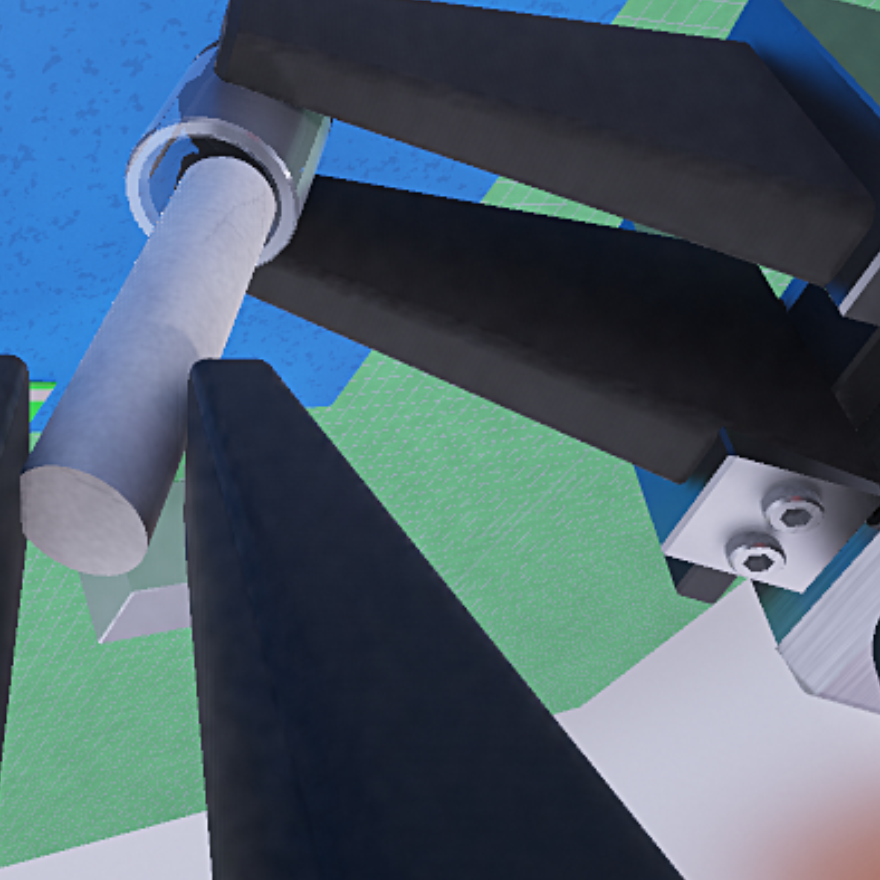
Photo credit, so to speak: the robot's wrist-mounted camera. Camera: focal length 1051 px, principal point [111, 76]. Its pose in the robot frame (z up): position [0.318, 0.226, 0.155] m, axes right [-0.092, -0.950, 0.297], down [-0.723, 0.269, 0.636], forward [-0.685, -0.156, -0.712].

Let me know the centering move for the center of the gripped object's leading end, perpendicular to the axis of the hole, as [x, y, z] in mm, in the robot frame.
[-1.1, 2.0, -1.1]

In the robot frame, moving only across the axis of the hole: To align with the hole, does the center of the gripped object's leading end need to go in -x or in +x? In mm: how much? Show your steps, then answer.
Move right ≈ -1.8 mm, along [-0.30, -0.70, 0.64]
Move away from the camera ≈ 1.8 mm, along [-0.90, 0.43, 0.04]
x: -1.8 × -0.3 + 1.8 × -0.9 = -1.1 mm
So: 1.1 mm -x

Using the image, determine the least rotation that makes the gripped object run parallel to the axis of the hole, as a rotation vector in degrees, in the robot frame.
[0, 1, -1]

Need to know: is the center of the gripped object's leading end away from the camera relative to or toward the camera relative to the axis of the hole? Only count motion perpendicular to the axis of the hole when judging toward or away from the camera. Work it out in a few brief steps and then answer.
Tip at [228, 195], hole at [208, 198]
Gap along the axis ≈ 0.2 mm
Pushed straight in, it lands at [229, 194]
Its miss has a component of 13.5 px toward the camera
Scale that way ≈ 7.5 px/mm
Offset = 13.5 / 7.5 = 1.8 mm
So: Toward

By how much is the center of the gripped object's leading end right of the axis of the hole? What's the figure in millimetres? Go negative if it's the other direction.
1.8

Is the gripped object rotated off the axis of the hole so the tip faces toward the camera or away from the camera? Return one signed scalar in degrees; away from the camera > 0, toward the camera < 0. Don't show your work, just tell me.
-1

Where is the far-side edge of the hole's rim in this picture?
[185, 245]

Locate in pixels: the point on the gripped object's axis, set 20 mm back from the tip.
[175, 309]

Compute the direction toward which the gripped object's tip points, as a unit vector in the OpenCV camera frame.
[0.34, -0.44, 0.83]

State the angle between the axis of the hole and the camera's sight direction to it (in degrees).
35

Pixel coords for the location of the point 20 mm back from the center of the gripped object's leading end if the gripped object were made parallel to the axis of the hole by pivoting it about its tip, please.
[175, 306]

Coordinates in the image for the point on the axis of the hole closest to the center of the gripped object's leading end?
[207, 199]
